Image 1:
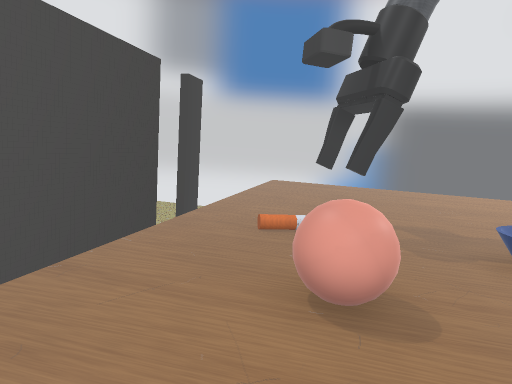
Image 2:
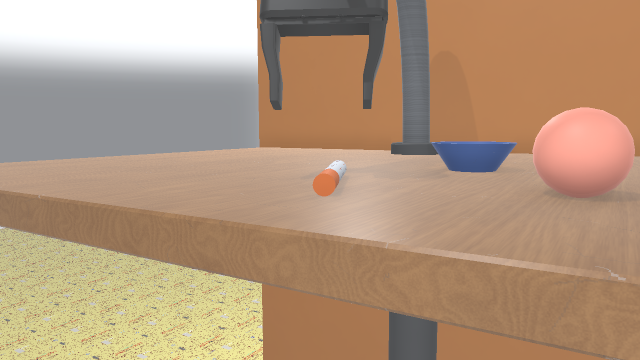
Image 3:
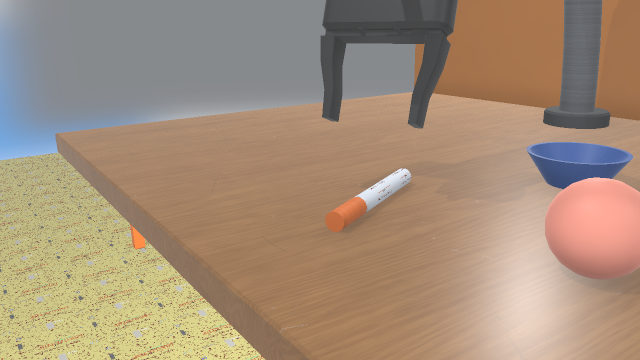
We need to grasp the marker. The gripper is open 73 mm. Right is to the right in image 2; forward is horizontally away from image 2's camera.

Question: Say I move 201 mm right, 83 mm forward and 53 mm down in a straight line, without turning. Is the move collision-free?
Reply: No
